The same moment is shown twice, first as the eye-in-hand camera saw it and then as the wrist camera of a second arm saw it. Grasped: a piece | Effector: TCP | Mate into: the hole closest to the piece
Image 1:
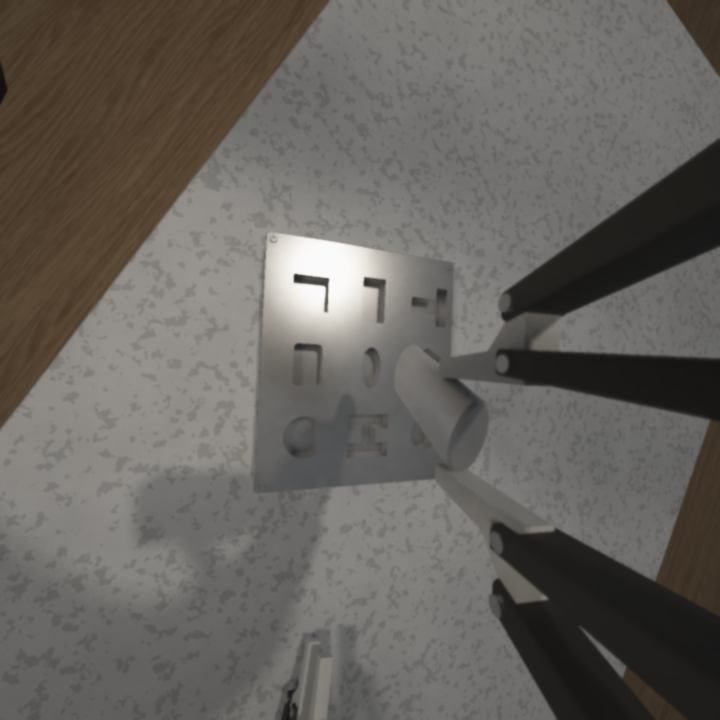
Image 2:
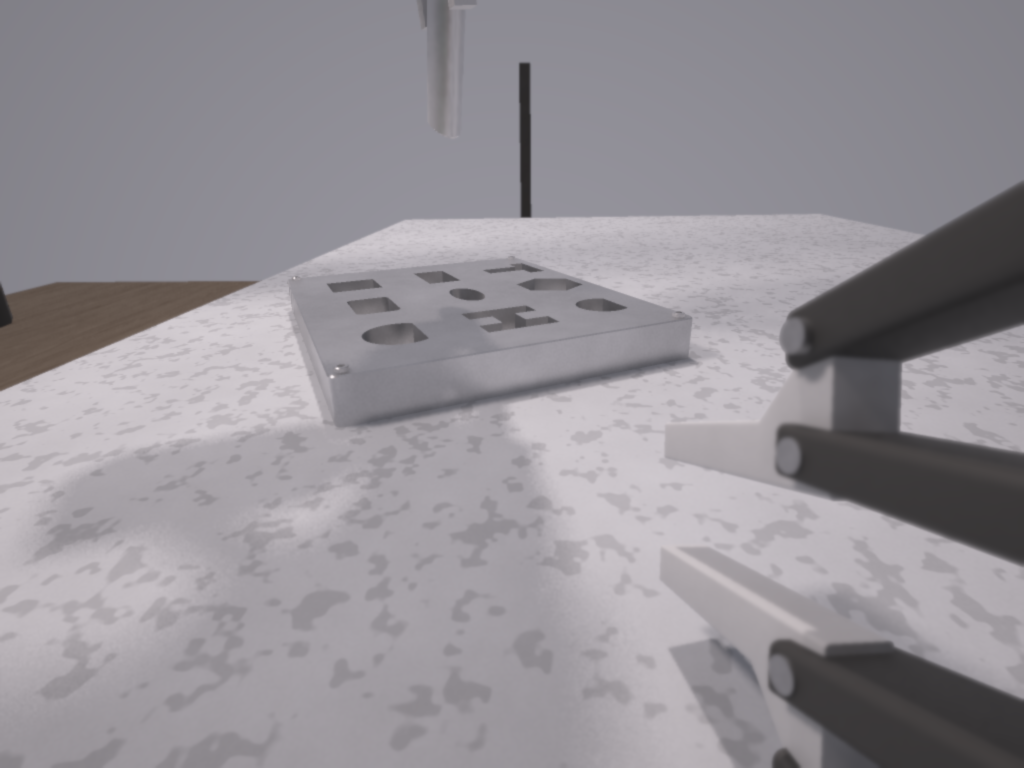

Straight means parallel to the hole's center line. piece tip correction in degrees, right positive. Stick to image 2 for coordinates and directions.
5
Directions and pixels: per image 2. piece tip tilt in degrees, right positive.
-5
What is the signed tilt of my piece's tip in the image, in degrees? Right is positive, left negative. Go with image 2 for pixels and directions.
-5°
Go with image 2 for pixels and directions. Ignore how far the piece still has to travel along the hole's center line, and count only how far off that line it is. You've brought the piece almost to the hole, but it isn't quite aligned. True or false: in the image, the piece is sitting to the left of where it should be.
True
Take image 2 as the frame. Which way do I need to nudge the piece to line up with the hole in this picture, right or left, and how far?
Right, 7 mm
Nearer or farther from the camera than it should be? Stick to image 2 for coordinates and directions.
nearer
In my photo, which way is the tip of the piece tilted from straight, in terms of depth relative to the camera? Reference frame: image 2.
Away from the camera
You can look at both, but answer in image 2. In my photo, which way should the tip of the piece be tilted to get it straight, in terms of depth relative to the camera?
Toward the camera
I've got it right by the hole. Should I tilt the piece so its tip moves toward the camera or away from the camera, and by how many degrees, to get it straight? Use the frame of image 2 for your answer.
Tip toward the camera, 21°
